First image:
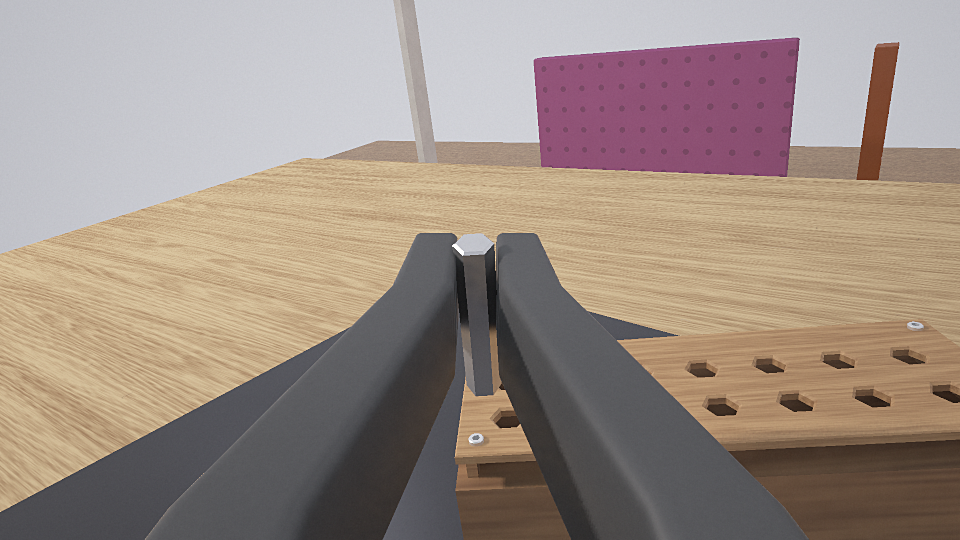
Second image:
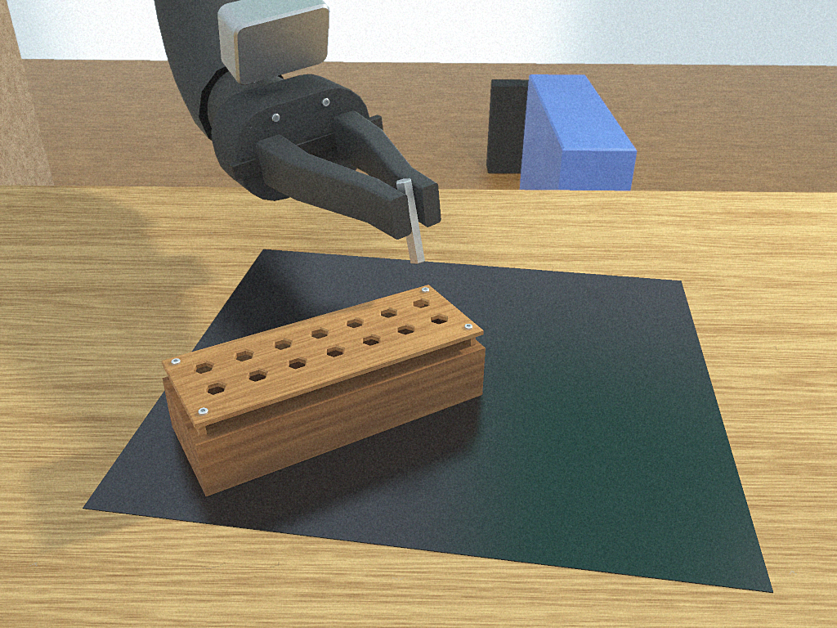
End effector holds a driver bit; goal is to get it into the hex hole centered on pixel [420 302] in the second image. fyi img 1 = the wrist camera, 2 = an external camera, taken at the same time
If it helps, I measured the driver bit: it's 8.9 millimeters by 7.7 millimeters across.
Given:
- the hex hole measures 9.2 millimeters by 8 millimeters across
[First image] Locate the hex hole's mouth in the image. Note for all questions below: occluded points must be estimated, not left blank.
(508, 417)
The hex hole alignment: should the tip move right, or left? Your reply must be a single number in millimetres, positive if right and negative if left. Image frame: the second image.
1.8
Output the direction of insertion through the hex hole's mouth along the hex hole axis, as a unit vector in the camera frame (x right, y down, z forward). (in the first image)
[0.12, 0.91, 0.39]
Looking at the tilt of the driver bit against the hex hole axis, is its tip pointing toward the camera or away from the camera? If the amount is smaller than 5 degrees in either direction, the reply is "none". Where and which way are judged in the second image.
toward
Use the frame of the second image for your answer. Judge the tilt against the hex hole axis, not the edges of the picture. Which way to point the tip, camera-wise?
Away from the camera.
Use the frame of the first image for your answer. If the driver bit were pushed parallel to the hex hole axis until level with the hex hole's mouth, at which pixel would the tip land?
(491, 443)
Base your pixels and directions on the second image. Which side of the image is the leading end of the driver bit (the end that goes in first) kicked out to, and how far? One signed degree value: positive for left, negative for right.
-10°
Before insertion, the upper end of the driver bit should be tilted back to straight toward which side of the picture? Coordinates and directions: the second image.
Right
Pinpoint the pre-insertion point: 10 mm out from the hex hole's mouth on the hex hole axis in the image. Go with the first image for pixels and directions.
(504, 387)
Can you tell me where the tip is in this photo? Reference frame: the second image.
(417, 261)
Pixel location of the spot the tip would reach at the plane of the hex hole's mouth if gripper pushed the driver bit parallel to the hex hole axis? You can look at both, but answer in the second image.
(417, 291)
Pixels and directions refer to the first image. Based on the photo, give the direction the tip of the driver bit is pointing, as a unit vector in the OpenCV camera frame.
[0.06, 0.80, 0.59]
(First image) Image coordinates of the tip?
(484, 385)
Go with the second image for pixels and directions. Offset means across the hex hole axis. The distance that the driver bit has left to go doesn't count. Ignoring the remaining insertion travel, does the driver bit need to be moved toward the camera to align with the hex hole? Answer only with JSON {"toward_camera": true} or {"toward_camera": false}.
{"toward_camera": true}
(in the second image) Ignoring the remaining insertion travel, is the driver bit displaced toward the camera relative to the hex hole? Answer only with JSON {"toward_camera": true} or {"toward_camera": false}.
{"toward_camera": false}
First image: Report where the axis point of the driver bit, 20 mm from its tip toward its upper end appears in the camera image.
(479, 327)
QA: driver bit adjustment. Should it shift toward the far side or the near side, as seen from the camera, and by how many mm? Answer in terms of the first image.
Far side, 10.3 mm
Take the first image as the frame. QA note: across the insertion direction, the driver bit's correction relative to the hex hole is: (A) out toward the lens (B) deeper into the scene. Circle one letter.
B
